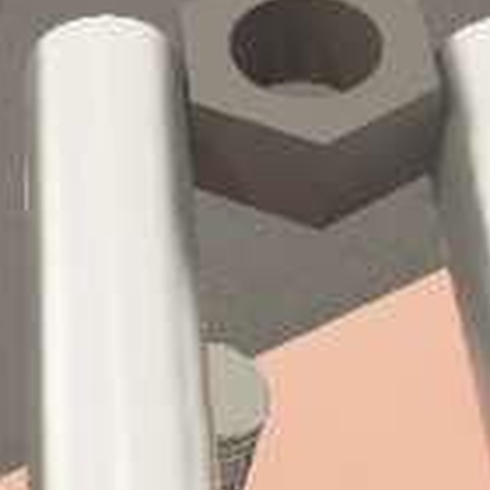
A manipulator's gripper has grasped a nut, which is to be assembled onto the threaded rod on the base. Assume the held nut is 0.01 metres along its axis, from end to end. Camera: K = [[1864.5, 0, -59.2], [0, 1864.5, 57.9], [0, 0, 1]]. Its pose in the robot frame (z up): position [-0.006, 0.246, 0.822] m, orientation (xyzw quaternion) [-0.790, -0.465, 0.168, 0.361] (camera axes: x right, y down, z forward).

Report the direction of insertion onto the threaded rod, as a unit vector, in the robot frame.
[0.00, 0.00, -1.00]

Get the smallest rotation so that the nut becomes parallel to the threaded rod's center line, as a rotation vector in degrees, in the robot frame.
[-9, 5, 0]

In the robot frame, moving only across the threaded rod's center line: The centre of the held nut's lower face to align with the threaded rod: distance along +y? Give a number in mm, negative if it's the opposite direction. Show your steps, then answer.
Move right ≈ -1.6 mm, along [0.76, 0.65, 0.00]
Move farther from the camera ≈ -0.5 mm, along [-0.65, 0.76, 0.00]
y: -1.6 × 0.65 + -0.5 × 0.76 = -1.4 mm
So: -1.4

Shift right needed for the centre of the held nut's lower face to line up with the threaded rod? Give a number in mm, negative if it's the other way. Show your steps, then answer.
Lower end at (301, 133), threaded rod at (211, 387)
Gap along the axis ≈ 35.1 mm
Pushed straight on, it lands at (228, 388)
Its miss has a component of 16.7 px right
Scale that way ≈ 10.55 px/mm
Offset = 16.7 / 10.55 = 1.6 mm
So: -1.6

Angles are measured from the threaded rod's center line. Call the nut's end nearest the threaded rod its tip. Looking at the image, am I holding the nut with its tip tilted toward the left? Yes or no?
No

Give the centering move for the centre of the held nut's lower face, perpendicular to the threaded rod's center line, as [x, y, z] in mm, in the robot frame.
[-0.9, -1.4, 0.0]

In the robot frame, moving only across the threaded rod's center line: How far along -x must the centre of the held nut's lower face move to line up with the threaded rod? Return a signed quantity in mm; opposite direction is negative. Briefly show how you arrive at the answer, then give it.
Move right ≈ -1.6 mm, along [0.76, 0.65, 0.00]
Move farther from the camera ≈ -0.5 mm, along [-0.65, 0.76, 0.00]
x: -1.6 × 0.76 + -0.5 × -0.65 = -0.9 mm
So: 0.9

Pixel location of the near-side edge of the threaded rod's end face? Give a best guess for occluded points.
(197, 433)

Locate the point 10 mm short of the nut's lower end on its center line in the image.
(305, 46)

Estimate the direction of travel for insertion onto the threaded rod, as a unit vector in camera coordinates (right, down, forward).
[-0.07, 0.73, 0.68]

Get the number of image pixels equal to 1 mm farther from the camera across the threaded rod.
8.1

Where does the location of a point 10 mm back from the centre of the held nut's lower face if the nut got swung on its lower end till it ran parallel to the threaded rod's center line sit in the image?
(327, 46)

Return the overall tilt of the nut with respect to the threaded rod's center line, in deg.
10°
